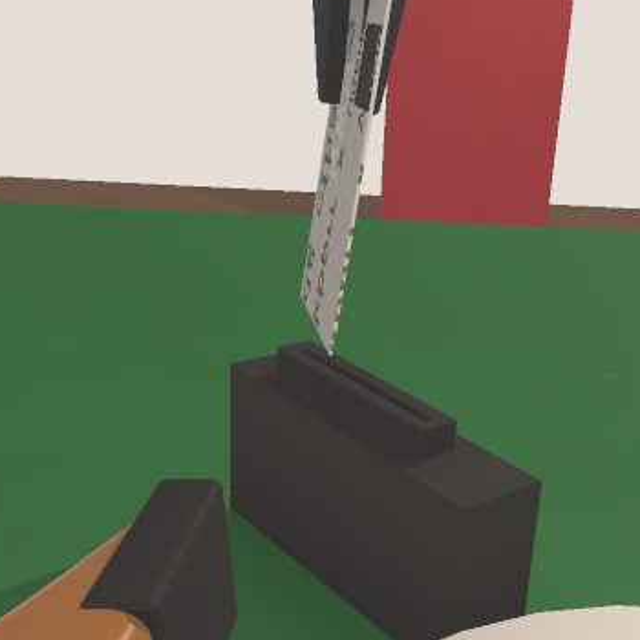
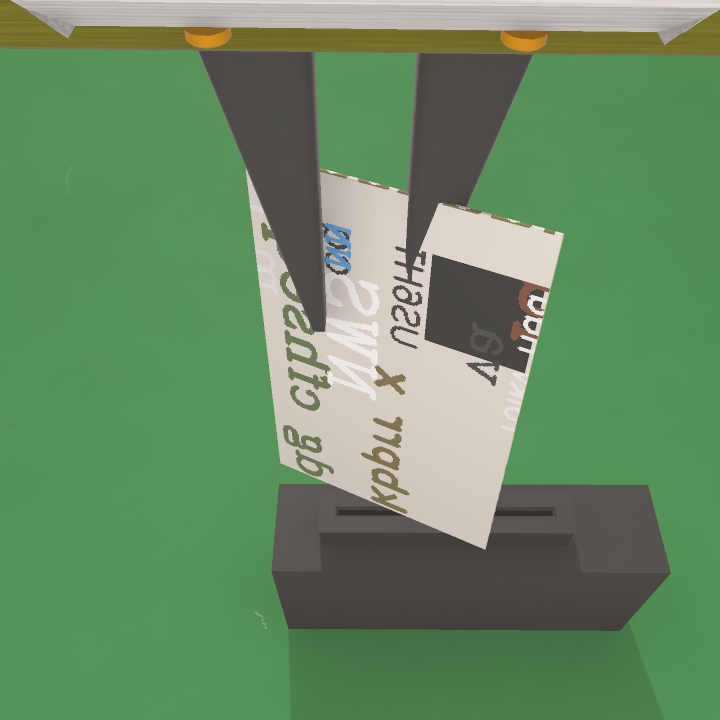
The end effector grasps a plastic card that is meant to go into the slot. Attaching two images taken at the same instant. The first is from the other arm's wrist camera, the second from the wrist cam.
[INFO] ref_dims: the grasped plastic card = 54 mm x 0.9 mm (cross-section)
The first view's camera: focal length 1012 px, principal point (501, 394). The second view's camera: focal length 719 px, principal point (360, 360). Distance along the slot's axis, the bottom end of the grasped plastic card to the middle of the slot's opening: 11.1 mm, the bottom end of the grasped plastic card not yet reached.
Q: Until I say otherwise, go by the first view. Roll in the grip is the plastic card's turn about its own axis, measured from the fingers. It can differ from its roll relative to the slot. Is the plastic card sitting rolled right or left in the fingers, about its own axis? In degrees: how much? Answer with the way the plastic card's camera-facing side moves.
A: 26° left
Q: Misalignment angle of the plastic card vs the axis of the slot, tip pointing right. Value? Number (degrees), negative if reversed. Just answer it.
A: -7
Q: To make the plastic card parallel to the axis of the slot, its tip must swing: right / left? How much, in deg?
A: 7° right
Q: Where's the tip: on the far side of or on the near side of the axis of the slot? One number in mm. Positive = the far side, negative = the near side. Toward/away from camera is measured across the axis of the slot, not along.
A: 12.1
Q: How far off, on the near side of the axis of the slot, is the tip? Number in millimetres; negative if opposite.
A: -12.1
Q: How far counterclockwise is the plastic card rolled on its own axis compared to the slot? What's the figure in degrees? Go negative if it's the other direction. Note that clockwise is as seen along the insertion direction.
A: -26
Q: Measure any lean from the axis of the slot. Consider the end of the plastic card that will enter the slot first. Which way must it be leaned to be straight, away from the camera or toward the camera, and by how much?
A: Away from the camera, 4°
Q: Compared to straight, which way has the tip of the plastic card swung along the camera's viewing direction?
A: Toward the camera
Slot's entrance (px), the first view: (361, 381)
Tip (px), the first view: (315, 323)
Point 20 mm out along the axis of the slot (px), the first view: (364, 307)
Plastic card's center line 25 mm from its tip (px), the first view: (329, 230)
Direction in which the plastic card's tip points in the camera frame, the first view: [-0.21, 0.93, 0.30]
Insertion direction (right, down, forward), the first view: [-0.10, 0.92, 0.38]
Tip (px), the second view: (378, 503)
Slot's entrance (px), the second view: (445, 511)
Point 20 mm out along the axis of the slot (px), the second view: (452, 473)
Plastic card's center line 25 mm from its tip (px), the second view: (381, 437)
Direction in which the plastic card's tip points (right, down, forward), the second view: [-0.01, 0.71, 0.71]
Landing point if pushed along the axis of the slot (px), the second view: (378, 523)
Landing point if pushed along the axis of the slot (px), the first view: (313, 362)
